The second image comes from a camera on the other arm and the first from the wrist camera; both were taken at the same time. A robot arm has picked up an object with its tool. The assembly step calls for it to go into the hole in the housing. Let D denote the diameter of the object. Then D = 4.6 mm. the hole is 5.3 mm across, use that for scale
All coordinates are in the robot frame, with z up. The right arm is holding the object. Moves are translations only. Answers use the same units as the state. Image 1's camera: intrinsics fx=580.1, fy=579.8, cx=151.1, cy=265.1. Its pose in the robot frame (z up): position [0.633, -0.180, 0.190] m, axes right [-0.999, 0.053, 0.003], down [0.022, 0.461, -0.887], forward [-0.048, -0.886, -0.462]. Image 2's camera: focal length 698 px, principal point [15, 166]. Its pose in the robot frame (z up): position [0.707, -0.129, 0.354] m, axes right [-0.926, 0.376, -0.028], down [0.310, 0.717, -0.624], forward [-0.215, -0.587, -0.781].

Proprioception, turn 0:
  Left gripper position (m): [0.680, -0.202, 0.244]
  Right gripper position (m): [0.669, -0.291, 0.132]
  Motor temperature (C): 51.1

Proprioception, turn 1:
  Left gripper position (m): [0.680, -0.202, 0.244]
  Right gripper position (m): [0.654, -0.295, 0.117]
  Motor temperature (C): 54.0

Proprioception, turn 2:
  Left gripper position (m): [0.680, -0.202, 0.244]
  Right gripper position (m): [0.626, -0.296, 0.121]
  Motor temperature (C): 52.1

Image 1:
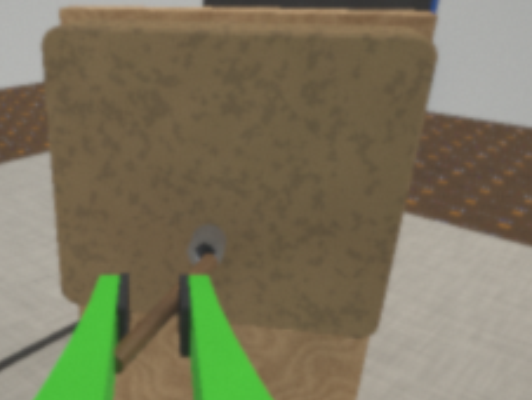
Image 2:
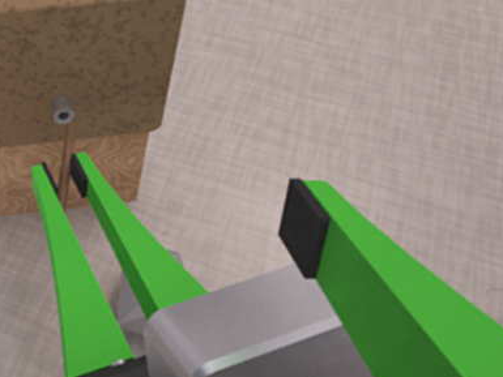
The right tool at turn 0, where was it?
[0.669, -0.291, 0.132]
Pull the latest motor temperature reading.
52.1 C
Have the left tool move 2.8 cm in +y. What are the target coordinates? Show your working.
Now at [0.680, -0.202, 0.244]
Move by [0.000, 0.028, 0.000]
x: 0.680 + 0.000 = 0.680
y: -0.202 + 0.028 = -0.174
z: 0.244 + 0.000 = 0.244
Final answer: [0.680, -0.174, 0.244]
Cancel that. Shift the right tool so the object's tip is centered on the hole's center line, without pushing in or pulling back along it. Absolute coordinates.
[0.628, -0.297, 0.120]
